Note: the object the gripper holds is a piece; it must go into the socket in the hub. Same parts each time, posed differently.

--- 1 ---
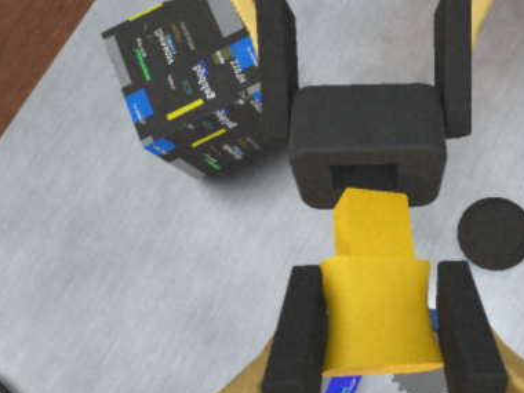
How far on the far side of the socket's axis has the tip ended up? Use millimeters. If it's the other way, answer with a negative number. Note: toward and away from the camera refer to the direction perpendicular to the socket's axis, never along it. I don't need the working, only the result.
2
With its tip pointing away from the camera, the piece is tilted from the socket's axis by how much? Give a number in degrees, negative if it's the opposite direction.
0
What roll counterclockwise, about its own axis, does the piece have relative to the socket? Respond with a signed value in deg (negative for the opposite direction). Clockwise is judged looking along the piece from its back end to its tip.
-21
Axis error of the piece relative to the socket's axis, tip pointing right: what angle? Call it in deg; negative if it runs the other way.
-3

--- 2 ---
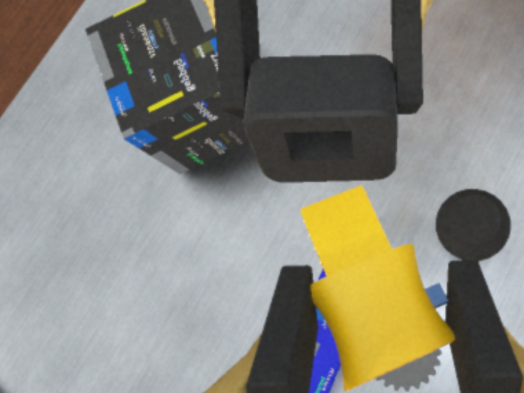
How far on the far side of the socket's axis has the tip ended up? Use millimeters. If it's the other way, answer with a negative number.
0
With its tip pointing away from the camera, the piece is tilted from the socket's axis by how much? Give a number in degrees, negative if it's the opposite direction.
-4
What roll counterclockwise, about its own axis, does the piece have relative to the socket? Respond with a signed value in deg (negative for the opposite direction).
0
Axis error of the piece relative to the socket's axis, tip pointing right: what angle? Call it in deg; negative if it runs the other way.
-22

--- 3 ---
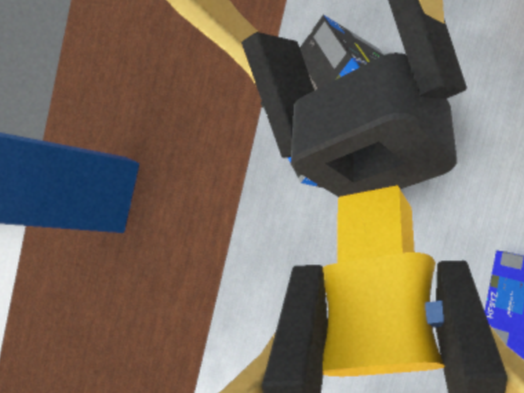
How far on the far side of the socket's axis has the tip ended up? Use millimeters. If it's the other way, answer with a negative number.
0
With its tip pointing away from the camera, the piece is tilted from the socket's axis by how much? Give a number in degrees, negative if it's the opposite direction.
0
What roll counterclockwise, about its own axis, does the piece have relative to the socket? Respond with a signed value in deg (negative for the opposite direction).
-15
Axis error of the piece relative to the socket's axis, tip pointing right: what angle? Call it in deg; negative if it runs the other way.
0

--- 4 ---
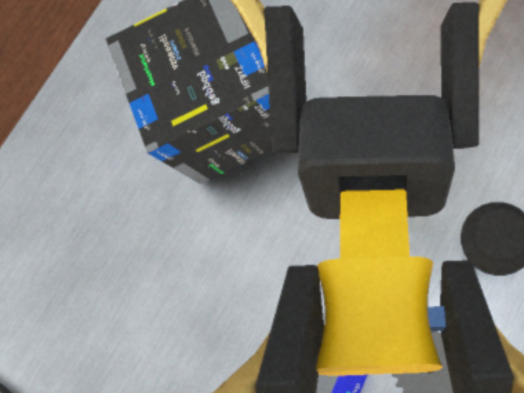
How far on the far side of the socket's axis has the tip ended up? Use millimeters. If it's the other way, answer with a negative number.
0
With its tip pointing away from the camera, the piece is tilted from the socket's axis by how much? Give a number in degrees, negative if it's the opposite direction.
0
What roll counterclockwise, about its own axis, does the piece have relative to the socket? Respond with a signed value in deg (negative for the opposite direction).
0
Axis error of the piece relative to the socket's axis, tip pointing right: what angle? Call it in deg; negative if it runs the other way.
0

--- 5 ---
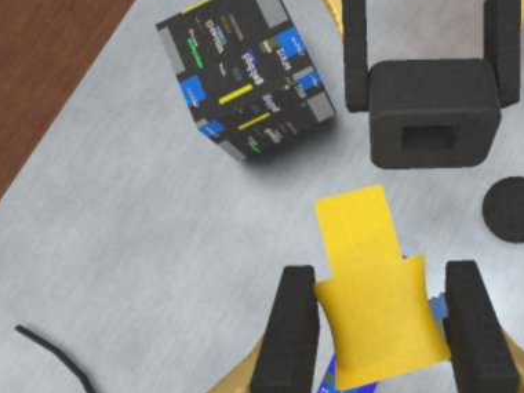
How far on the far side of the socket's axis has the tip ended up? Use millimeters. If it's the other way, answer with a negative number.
-20
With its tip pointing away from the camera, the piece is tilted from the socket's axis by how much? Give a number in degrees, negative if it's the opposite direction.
-17
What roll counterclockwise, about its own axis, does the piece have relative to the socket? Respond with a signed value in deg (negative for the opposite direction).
0
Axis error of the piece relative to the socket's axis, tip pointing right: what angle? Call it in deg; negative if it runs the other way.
-13
